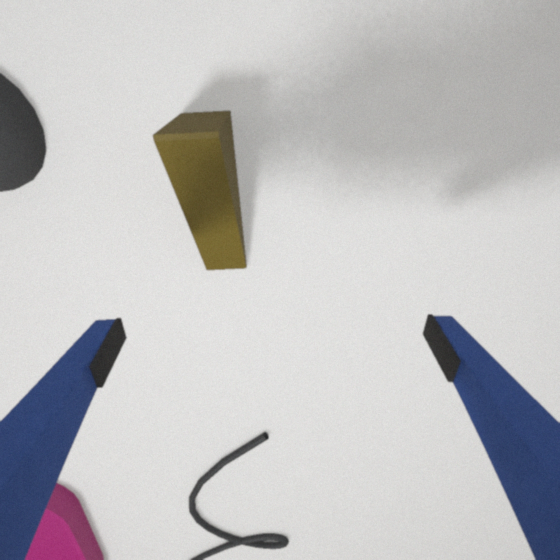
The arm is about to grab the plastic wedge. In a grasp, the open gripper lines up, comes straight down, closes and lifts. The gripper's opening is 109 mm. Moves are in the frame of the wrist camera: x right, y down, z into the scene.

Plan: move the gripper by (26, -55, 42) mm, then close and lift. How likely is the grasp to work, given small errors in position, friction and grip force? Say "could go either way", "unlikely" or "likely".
unlikely

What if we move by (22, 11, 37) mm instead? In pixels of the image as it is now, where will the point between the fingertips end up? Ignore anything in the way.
(324, 339)

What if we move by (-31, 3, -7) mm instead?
(185, 336)

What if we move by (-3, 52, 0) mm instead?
(267, 467)

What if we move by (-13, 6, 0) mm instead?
(239, 343)
